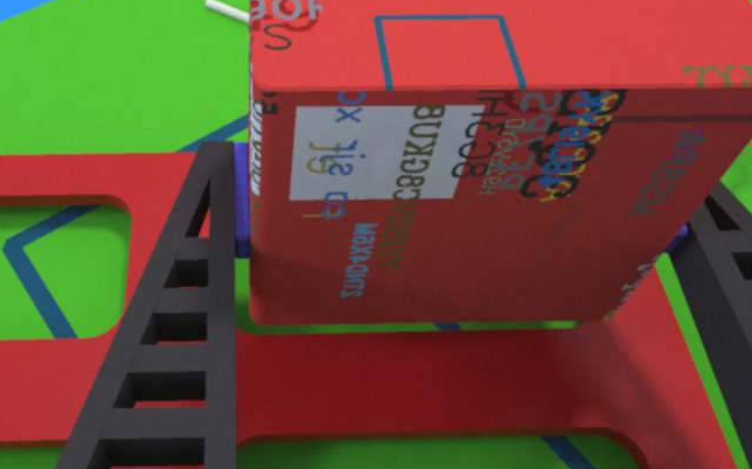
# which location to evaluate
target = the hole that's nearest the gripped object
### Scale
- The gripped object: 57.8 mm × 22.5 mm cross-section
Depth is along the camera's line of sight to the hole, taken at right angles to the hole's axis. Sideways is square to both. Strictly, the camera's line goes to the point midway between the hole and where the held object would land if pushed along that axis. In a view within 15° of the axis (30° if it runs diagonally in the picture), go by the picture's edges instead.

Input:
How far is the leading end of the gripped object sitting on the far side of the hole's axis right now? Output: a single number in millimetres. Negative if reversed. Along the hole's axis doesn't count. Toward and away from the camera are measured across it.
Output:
-7.5
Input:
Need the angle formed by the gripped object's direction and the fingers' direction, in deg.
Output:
90°
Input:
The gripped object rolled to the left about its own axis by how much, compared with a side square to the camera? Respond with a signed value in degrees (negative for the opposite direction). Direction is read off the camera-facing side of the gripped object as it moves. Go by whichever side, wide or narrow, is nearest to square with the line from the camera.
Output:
-25
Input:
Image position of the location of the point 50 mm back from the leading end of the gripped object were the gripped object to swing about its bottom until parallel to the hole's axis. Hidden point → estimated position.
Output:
(500, 34)
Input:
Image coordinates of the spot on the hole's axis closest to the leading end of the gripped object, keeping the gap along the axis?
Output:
(411, 219)
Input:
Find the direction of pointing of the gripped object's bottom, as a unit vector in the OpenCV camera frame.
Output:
[-0.01, 0.63, 0.77]
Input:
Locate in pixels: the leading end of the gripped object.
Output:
(423, 261)
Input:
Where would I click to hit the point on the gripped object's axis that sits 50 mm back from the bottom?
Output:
(500, 34)
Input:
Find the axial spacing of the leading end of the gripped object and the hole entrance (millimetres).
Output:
11.8 mm
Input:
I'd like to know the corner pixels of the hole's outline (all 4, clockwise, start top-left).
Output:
(222, 192), (555, 186), (602, 327), (222, 335)
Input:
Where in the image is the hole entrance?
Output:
(400, 255)
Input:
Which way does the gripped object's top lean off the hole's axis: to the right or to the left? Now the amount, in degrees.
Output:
0°
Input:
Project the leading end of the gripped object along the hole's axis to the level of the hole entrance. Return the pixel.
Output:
(411, 296)
